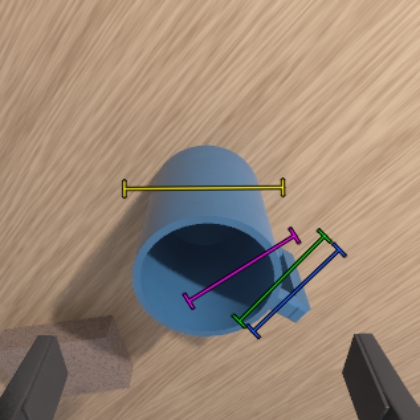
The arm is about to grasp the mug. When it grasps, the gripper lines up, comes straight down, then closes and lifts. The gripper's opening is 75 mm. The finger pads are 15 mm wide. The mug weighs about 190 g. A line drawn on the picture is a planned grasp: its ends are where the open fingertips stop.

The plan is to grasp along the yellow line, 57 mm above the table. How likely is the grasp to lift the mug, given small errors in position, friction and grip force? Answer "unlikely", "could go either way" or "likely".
unlikely
